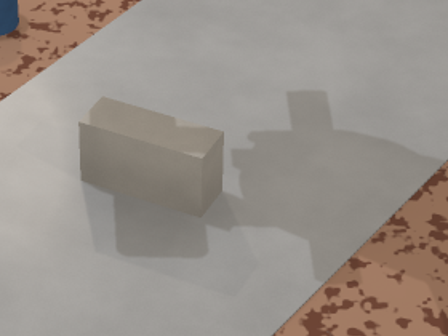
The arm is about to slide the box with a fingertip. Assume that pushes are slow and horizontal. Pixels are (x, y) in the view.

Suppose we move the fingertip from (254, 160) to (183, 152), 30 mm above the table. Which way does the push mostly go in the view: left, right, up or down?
left

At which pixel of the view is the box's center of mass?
(151, 156)

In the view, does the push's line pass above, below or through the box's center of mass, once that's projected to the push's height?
Below it

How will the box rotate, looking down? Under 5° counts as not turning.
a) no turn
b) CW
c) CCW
b
